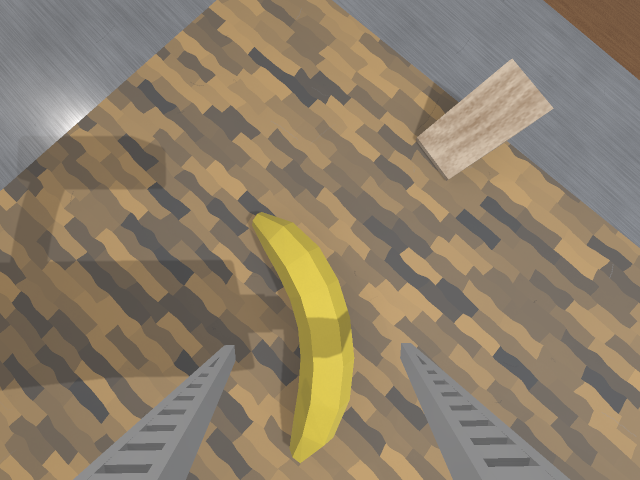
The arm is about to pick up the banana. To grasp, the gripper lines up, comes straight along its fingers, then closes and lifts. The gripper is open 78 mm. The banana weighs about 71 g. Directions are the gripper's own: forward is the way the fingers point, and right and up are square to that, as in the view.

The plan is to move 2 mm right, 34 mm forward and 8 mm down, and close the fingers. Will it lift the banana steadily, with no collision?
Yes

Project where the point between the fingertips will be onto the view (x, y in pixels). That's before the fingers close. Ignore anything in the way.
[321, 325]

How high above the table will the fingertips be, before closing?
9 mm
